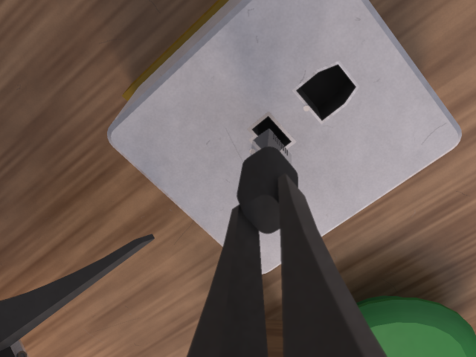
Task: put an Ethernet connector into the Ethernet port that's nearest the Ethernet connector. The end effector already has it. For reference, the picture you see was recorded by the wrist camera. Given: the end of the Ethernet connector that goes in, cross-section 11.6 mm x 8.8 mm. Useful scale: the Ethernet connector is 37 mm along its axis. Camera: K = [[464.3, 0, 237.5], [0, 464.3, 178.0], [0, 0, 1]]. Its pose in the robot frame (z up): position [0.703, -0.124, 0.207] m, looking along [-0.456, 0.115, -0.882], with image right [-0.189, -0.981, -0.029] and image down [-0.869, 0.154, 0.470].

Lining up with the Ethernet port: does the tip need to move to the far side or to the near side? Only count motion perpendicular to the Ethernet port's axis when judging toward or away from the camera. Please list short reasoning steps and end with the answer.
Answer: Tip at (272, 146), Ethernet port at (271, 135)
Gap along the axis ≈ 11.3 mm
Pushed straight in, it lands at (271, 133)
Its miss has a component of 2.4 px to the near side
Scale that way ≈ 2.74 px/mm
Offset = 2.4 / 2.74 = 0.9 mm
Answer: Far side
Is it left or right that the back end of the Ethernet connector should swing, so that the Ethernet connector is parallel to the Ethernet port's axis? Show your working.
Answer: Tip at (272, 146)
30 mm back along its center line: (267, 200)
If it were straight, that would be at (276, 194)
The difference has a component of 9.4 px left
At about 3.85 px/mm, that's 9.4 / 3.85 = 2.4 mm
Its back end leans asin(2.4 / 30) = 5° that way, so its tip points right
Answer: Right
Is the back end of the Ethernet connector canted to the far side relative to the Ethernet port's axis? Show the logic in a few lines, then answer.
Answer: If it were straight, the Ethernet connector would be seen about 24° from end-on
It's seen about 28° from end-on
Its back end leans 28 - 24 = 4° to the far side, so its tip points to the near side
Answer: Yes
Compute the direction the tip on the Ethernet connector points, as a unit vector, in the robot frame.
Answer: [0.05, -0.09, -1.00]
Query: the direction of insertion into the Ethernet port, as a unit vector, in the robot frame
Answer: [0.00, 0.00, -1.00]
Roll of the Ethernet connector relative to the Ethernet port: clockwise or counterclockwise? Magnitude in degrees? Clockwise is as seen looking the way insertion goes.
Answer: Clockwise, 3°
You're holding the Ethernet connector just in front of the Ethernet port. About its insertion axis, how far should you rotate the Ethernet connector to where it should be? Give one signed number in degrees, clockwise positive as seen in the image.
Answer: -3°
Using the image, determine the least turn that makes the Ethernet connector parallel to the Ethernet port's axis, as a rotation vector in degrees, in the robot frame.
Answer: [5, 3, 0]
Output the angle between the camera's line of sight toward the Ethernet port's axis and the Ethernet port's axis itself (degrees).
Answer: 23°
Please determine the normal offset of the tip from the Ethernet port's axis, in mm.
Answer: 0.9 mm
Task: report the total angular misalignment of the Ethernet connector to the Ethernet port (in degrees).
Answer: 6°
